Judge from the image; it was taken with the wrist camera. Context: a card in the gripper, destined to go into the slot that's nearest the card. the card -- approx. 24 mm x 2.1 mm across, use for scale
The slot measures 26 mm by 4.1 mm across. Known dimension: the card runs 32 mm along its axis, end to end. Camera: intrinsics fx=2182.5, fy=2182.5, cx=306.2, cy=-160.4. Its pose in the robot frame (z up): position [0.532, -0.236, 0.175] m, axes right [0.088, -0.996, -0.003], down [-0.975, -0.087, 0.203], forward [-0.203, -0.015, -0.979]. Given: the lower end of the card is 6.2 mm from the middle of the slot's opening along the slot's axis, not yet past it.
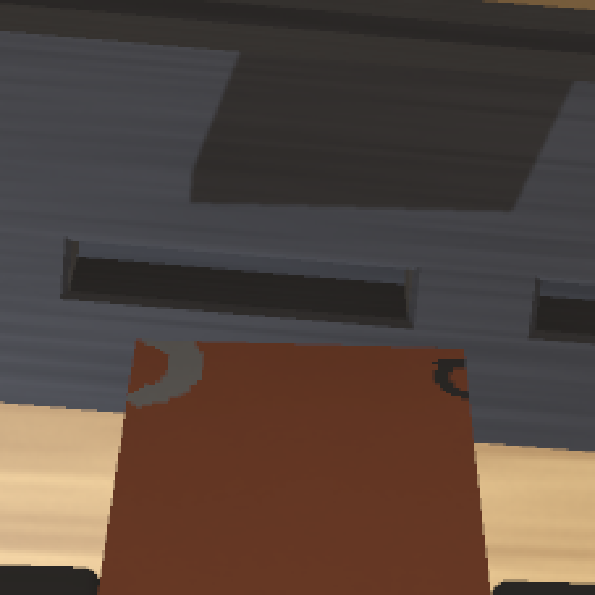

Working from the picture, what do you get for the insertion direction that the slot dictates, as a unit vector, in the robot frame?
[0.00, 0.00, -1.00]
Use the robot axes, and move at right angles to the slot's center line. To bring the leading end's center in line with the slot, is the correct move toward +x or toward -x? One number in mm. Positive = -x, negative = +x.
-2.6
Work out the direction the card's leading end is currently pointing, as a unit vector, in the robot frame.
[0.13, 0.01, -0.99]
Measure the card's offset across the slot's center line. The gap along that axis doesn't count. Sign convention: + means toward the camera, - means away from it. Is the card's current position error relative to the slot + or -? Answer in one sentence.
The error is -.
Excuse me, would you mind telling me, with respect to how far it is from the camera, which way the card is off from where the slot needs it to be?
Too far from the camera
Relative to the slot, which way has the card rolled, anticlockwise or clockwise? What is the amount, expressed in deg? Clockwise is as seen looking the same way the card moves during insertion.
anticlockwise, 3°
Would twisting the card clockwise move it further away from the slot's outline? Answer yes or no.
No
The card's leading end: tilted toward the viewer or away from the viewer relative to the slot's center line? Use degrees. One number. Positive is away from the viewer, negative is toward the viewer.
-7
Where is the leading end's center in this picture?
(299, 355)
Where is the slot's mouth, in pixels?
(240, 282)
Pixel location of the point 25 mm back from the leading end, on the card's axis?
(295, 575)
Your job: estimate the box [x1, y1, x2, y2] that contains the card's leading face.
[135, 338, 463, 371]
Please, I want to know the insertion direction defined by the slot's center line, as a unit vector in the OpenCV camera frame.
[0.00, -0.20, 0.98]
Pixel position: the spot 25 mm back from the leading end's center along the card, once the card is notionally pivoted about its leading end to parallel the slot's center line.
(296, 529)
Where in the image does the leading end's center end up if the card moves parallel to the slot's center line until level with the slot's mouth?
(299, 319)
